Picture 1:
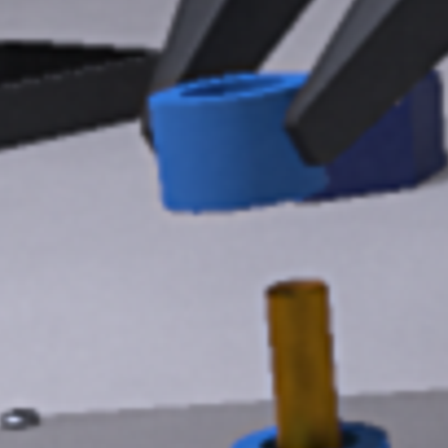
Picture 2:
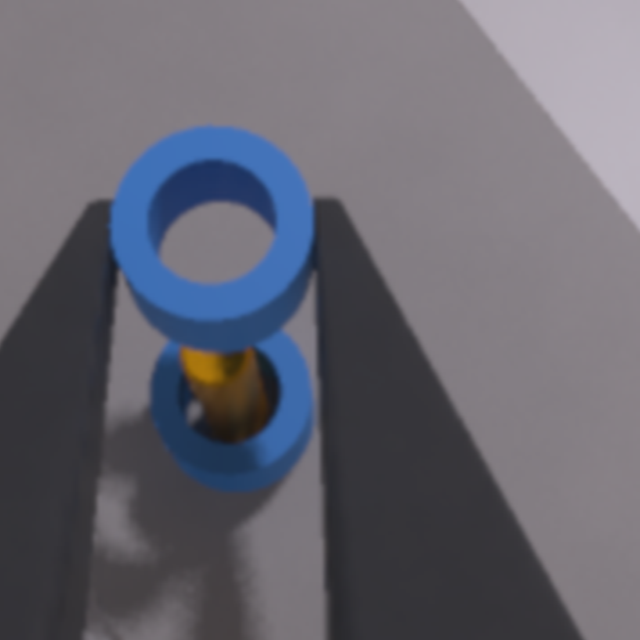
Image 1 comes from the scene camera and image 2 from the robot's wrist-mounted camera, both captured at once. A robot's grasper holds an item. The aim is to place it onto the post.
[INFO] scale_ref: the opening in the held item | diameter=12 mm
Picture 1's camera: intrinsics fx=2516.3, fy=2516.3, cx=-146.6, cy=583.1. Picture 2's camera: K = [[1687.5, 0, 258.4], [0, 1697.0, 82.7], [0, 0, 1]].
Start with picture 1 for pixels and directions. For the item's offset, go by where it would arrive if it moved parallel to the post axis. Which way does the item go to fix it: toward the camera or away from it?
Away from the camera, 4 mm.
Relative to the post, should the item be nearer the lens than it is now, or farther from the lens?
Farther
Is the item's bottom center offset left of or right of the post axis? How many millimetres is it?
5 mm left
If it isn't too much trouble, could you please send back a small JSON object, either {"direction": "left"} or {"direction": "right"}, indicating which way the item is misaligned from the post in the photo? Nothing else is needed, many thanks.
{"direction": "left"}
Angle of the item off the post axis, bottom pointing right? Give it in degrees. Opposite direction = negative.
1
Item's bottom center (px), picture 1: (244, 196)
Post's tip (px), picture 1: (296, 285)
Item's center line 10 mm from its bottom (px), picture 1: (234, 109)
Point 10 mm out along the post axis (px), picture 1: (289, 200)
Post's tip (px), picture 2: (215, 351)
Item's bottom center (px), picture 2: (219, 260)
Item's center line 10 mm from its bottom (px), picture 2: (213, 228)
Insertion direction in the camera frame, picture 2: [0.06, 0.39, 0.92]
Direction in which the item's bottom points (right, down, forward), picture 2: [0.04, 0.39, 0.92]
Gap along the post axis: 12 mm
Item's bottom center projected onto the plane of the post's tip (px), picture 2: (228, 292)
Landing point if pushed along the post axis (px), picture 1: (253, 296)
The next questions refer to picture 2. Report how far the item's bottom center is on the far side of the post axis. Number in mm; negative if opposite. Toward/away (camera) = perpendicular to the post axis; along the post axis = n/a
5
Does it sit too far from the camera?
Yes.
